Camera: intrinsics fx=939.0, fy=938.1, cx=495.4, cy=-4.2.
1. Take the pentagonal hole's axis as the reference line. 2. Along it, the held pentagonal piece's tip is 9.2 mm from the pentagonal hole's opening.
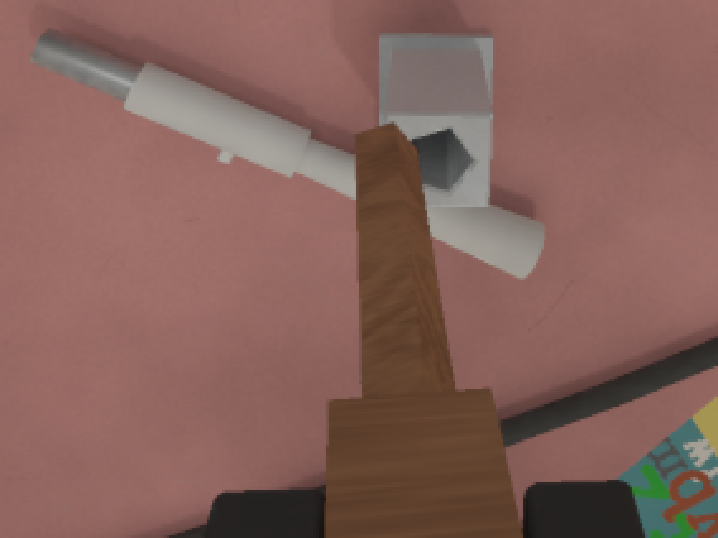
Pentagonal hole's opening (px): [438, 161]
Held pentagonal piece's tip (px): [383, 150]
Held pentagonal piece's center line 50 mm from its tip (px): [410, 465]
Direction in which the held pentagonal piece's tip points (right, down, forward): [-0.15, -0.30, 0.94]
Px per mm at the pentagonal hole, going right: 7.5
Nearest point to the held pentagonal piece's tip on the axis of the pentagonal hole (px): [439, 192]
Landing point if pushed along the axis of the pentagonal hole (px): [386, 122]

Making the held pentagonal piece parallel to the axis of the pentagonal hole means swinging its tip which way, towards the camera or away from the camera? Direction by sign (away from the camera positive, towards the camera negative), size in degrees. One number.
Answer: 3

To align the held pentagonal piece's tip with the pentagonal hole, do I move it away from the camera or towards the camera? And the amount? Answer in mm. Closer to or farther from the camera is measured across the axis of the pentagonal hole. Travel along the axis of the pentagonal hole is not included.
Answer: Away, 6 mm

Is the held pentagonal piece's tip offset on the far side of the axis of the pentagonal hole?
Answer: No

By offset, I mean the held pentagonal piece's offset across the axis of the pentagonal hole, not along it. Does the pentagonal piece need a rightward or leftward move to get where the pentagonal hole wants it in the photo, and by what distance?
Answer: Rightward, 7 mm

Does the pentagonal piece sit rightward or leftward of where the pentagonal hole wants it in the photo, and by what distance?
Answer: Leftward, 7 mm

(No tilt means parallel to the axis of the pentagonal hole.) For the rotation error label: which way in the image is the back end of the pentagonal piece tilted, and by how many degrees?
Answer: Right, 5°

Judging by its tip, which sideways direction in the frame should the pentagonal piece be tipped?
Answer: Right
